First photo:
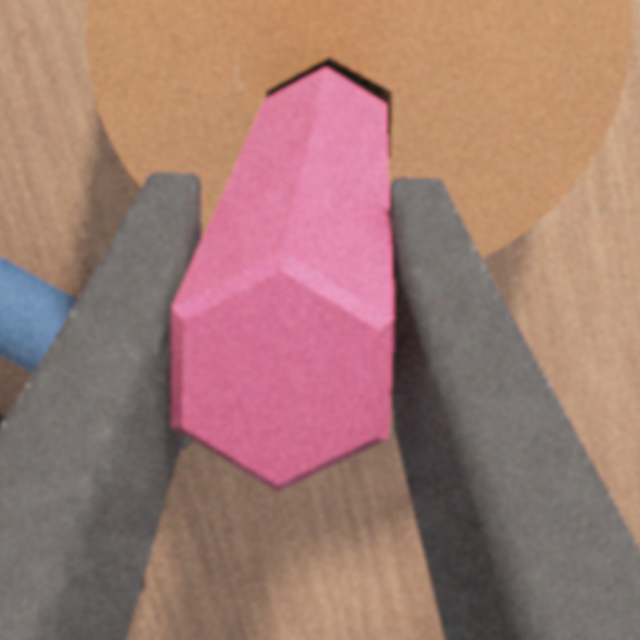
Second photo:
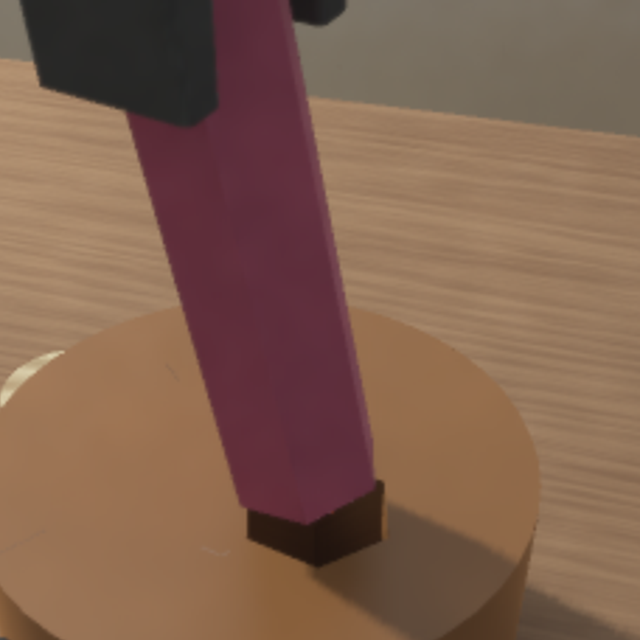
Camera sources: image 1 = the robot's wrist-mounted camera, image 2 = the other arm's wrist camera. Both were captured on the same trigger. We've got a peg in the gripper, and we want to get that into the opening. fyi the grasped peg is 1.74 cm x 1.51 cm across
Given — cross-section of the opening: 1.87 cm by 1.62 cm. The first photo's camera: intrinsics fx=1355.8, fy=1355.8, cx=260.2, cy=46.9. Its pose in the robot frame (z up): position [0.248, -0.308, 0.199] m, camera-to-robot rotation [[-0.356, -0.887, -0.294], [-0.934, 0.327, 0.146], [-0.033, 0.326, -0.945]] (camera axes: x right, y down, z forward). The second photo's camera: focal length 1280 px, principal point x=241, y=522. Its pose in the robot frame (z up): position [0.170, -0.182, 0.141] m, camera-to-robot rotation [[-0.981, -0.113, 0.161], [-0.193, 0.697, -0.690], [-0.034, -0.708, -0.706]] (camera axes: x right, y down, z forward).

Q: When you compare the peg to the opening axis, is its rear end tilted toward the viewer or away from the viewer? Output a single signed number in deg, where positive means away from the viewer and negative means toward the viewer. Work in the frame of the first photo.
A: -10.5
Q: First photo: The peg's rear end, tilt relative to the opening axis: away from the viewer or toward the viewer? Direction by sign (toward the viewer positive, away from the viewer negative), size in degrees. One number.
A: +10.5
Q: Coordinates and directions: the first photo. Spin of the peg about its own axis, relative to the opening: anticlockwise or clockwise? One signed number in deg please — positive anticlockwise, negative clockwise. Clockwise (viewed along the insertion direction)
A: -0.9
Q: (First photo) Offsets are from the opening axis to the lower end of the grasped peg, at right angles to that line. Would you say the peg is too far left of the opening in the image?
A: Yes
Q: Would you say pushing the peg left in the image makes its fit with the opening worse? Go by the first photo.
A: Yes
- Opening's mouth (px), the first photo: x=328, y=125
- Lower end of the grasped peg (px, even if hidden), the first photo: x=324, y=135
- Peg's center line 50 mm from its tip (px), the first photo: x=302, y=256
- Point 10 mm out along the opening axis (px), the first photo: x=329, y=156
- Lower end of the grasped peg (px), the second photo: x=308, y=478
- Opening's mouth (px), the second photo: x=316, y=509
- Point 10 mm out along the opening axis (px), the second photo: x=317, y=445
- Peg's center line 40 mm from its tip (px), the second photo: x=231, y=155
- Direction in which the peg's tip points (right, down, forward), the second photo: [0.21, 0.73, 0.65]
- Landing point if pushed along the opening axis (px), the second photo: x=308, y=510
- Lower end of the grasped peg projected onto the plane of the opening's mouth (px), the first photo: x=323, y=119
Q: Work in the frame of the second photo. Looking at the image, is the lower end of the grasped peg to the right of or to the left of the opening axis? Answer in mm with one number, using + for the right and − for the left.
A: -0.9
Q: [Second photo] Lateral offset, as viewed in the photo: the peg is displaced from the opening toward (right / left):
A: Left
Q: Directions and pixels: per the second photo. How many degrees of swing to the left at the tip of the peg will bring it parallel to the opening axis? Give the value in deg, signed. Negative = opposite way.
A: +10.5
